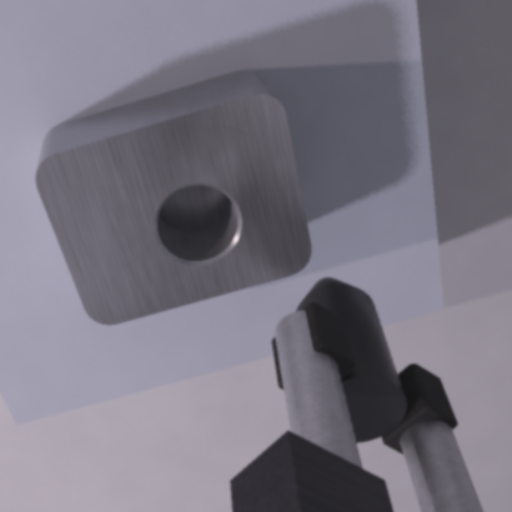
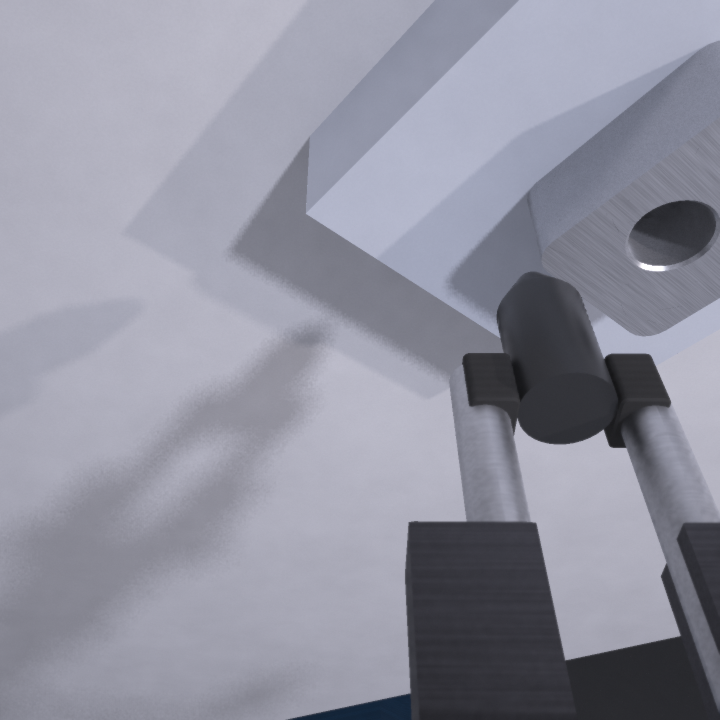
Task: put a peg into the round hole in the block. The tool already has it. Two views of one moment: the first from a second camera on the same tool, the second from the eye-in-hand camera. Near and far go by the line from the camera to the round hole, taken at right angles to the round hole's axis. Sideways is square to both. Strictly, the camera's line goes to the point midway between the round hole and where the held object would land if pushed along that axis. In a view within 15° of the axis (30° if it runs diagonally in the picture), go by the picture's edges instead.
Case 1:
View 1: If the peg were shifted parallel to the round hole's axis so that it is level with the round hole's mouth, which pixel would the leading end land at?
[318, 272]

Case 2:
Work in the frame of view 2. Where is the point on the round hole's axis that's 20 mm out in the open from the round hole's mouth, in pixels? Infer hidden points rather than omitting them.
[696, 294]

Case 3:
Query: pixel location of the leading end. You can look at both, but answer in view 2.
[531, 283]

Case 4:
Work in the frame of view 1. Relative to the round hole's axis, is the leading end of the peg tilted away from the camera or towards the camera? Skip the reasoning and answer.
towards

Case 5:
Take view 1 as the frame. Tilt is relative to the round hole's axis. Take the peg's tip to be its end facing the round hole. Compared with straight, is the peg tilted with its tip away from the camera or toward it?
It's tilted with its tip toward the camera.

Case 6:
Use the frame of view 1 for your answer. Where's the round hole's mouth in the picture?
[198, 225]

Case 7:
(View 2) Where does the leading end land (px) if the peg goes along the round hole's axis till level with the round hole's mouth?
[525, 257]

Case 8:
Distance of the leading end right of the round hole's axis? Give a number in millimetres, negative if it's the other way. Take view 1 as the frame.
24.3

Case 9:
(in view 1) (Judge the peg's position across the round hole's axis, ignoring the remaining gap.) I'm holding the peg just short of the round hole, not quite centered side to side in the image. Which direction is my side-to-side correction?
Leftward.

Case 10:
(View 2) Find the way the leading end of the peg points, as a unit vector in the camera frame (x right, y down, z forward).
[0.00, -0.65, 0.76]

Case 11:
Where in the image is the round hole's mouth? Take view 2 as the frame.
[672, 237]

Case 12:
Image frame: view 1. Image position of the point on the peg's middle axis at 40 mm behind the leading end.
[355, 397]

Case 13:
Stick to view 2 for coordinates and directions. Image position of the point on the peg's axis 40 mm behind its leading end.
[563, 395]

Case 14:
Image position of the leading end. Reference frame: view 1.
[327, 288]

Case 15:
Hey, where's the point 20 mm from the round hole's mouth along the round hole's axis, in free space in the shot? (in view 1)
[207, 260]

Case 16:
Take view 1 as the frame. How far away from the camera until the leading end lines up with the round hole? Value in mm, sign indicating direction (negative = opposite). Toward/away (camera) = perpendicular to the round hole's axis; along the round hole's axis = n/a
-26.1

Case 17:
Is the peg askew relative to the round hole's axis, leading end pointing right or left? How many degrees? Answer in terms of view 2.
left, 3 deg

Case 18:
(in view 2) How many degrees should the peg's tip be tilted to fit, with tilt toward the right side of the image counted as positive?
3°
